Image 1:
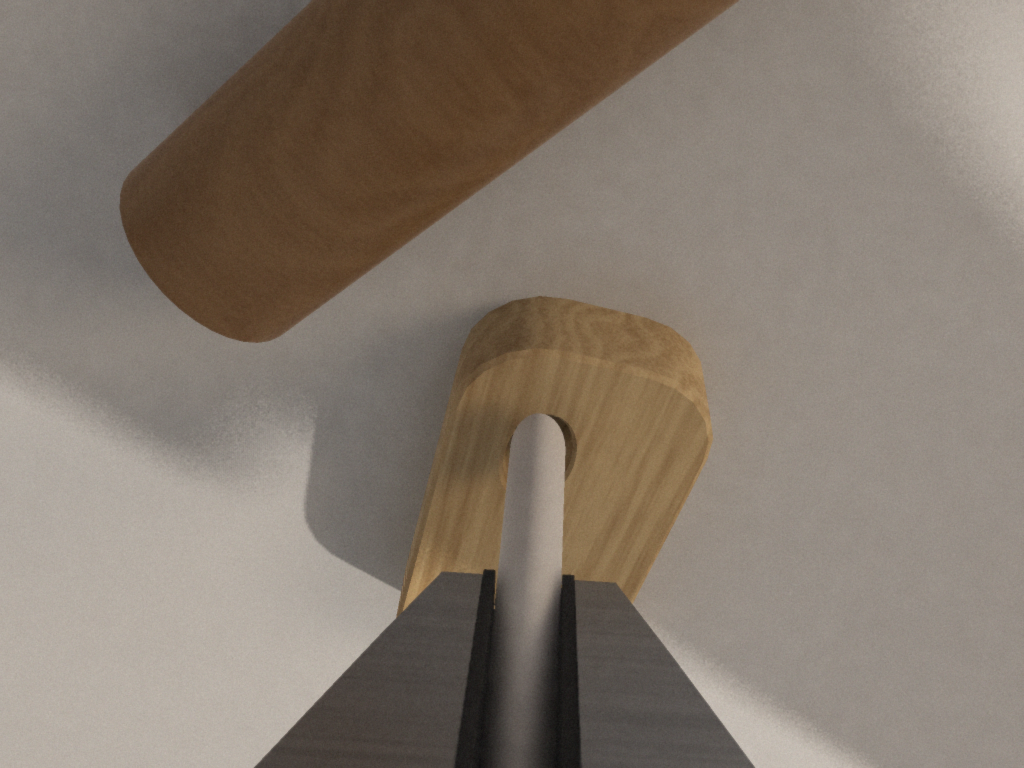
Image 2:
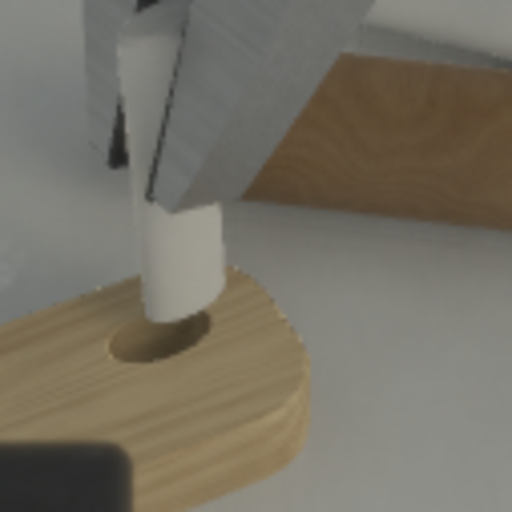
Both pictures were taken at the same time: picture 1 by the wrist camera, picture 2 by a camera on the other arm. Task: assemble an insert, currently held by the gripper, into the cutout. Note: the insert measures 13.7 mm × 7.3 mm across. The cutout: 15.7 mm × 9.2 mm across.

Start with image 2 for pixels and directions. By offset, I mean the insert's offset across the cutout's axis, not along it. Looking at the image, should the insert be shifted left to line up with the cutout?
Yes
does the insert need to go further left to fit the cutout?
yes
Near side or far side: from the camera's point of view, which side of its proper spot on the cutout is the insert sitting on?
Far side
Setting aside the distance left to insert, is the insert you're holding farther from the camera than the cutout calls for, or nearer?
Farther
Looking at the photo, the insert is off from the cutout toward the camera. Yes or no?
No
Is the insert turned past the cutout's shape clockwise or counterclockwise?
counterclockwise
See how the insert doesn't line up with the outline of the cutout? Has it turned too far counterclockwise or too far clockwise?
counterclockwise
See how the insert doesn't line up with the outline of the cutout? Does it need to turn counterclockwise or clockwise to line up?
clockwise
